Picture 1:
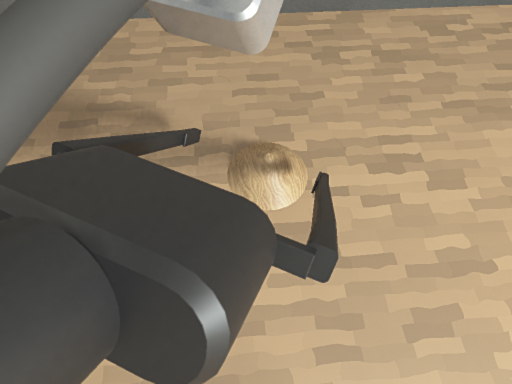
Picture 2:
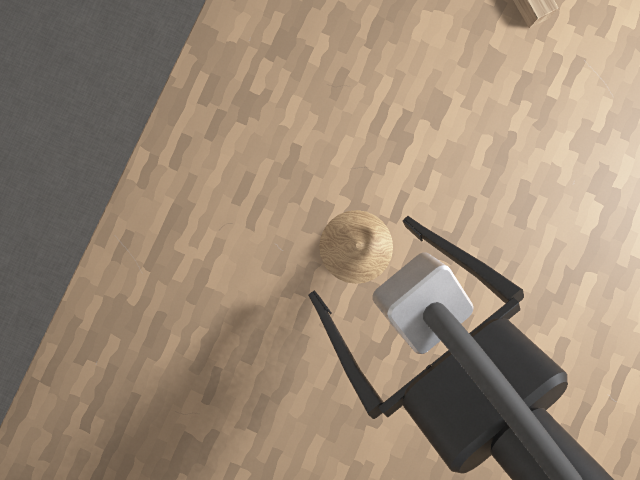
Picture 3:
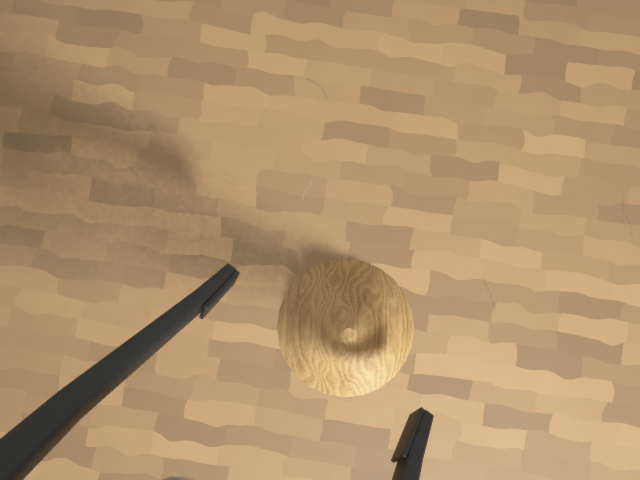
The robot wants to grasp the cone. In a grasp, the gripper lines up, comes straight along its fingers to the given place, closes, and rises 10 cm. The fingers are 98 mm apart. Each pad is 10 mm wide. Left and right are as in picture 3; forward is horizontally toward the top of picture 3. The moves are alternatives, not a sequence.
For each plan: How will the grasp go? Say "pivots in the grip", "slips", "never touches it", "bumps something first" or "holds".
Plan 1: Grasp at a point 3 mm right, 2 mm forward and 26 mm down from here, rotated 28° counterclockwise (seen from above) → slips
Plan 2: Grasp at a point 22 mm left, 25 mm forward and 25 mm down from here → bumps something first
